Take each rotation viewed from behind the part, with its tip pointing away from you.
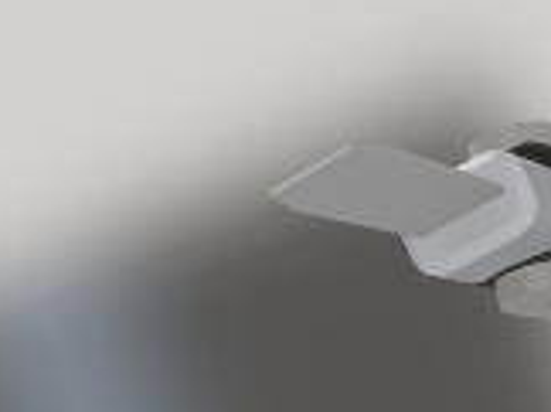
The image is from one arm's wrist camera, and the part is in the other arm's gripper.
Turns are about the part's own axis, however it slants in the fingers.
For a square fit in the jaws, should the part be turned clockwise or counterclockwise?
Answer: Counterclockwise

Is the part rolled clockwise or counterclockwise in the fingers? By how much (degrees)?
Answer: 11.6° clockwise
